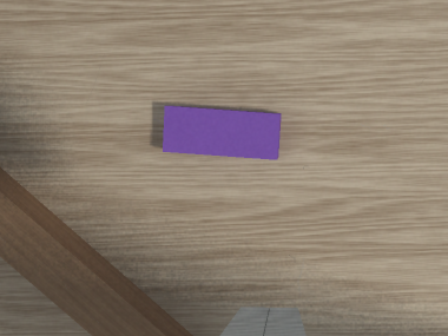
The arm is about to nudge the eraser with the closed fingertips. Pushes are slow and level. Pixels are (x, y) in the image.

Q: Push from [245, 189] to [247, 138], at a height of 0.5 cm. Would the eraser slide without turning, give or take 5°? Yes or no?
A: No
